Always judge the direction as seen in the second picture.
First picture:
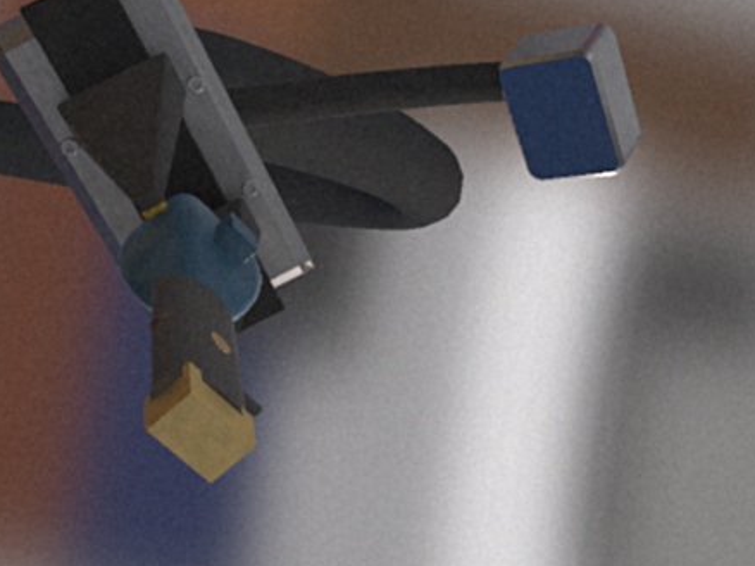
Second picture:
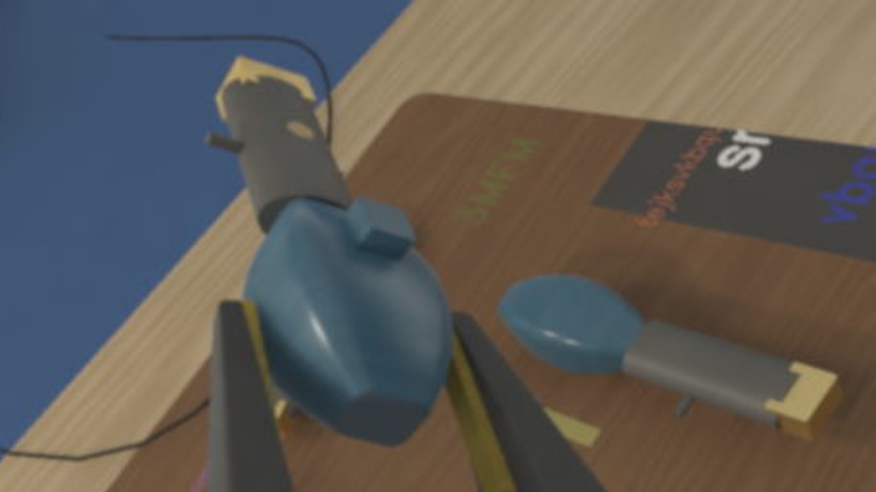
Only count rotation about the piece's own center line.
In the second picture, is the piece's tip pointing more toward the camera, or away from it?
Away

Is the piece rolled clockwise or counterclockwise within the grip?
Clockwise
